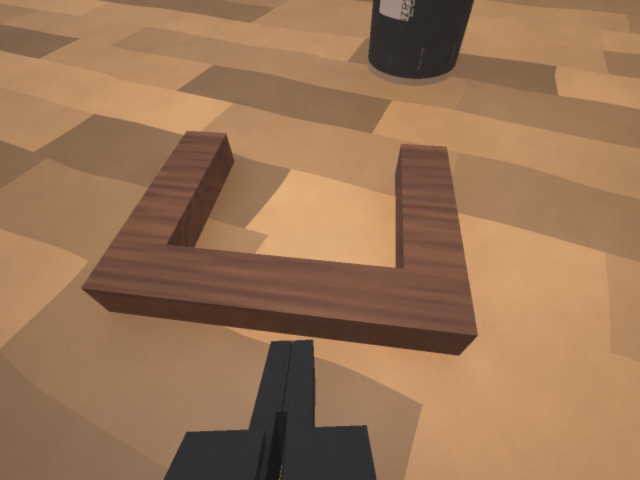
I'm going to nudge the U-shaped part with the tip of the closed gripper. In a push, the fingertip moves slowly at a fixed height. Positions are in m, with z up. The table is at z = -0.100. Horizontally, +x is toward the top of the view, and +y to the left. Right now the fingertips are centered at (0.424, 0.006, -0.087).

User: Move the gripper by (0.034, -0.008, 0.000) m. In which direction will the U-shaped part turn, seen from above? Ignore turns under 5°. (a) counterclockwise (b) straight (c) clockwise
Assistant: a
